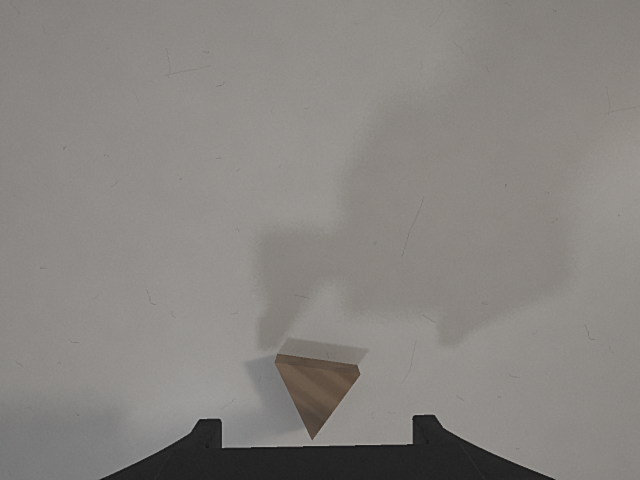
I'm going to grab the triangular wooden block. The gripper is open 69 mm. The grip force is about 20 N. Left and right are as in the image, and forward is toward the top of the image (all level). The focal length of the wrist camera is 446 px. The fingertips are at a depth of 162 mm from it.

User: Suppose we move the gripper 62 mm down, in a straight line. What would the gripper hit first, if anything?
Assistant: The table
